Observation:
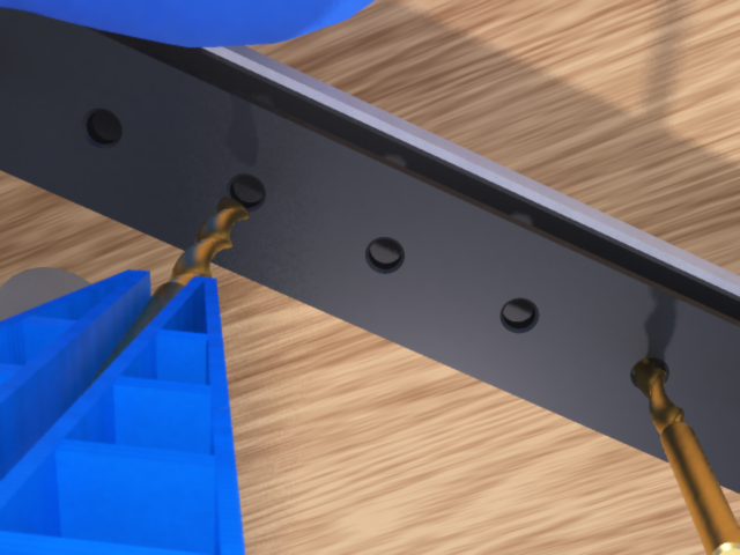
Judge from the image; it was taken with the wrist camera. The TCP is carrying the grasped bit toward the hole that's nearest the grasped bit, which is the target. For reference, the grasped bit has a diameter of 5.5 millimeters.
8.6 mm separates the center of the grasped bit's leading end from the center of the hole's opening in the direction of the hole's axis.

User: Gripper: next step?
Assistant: It's lined up and straight, so slide it straight in.
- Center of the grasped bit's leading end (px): [235, 208]
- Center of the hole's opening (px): [245, 193]
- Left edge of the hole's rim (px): [229, 192]
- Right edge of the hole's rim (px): [262, 193]
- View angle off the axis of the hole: 21 degrees
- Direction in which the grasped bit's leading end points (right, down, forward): [0.06, -0.37, 0.93]
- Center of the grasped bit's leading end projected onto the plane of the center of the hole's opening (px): [244, 192]
